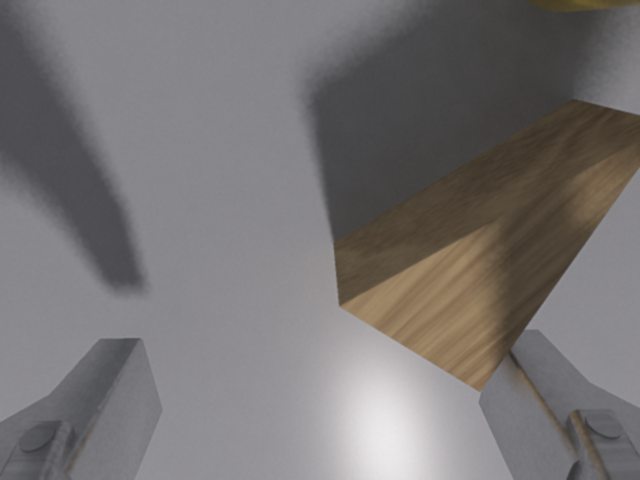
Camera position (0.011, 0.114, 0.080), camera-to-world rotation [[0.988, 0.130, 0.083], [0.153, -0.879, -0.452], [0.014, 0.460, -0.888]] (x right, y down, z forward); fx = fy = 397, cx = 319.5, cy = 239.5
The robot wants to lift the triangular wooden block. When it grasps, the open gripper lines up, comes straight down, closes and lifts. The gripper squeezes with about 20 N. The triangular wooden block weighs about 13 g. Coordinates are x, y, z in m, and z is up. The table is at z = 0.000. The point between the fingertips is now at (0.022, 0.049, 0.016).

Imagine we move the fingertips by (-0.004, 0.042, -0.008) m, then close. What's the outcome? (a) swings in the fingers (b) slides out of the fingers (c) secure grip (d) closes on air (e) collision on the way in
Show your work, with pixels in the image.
Open fingertips: (142, 182) and (526, 175)
Their height above the table: 0.008 m
Way in: a finger hits the triangular wooden block at (558, 266).
Answer: e
